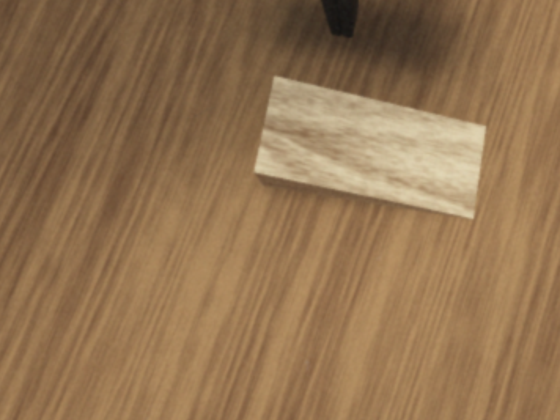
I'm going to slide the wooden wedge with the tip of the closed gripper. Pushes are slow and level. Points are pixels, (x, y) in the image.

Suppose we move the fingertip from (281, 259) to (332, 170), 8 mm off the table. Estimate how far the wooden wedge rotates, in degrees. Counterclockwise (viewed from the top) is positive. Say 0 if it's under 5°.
0

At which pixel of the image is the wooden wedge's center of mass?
(346, 147)
